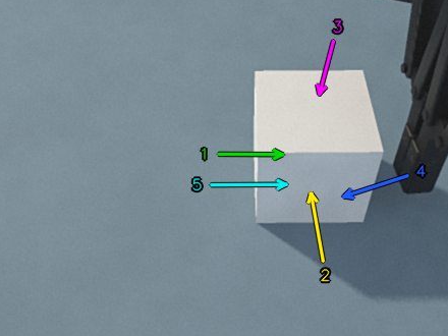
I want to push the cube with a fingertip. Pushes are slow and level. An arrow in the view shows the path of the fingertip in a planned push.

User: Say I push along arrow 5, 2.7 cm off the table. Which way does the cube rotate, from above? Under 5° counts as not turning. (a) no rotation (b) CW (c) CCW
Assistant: c
